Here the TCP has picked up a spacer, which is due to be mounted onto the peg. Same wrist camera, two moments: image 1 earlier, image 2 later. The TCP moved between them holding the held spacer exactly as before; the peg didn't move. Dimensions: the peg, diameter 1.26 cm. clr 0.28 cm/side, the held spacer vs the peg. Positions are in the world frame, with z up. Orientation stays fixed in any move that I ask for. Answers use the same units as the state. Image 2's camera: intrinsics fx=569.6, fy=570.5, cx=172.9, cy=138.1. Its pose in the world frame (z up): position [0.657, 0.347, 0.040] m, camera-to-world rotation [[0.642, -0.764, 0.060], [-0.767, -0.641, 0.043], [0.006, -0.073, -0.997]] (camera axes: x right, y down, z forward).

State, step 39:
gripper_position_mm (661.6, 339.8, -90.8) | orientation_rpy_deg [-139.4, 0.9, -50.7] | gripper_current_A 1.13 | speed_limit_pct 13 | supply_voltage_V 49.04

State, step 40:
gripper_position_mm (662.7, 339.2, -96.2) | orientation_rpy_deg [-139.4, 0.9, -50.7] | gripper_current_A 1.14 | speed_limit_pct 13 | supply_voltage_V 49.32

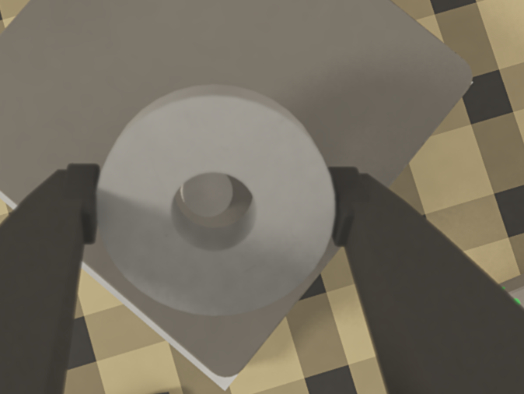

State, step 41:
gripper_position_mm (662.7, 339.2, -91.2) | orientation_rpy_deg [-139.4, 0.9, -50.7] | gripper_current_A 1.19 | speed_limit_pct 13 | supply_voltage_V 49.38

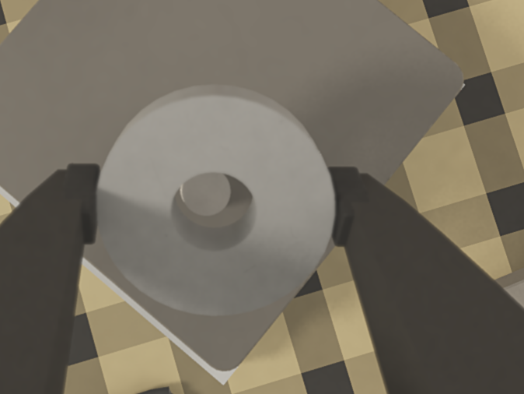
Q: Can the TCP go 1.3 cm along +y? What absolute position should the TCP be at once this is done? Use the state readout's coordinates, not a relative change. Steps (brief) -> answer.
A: Now at (662.7, 339.2, -91.2)
Move by (0.0, 13.0, 0.0)
x: 662.7 + 0.0 = 662.7
y: 339.2 + 13.0 = 352.2
z: -91.2 + 0.0 = -91.2
=> (662.7, 352.2, -91.2)
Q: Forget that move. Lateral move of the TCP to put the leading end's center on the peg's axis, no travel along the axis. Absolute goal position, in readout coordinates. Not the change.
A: (662.1, 339.7, -91.2)
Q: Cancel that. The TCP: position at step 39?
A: (661.6, 339.8, -90.8)
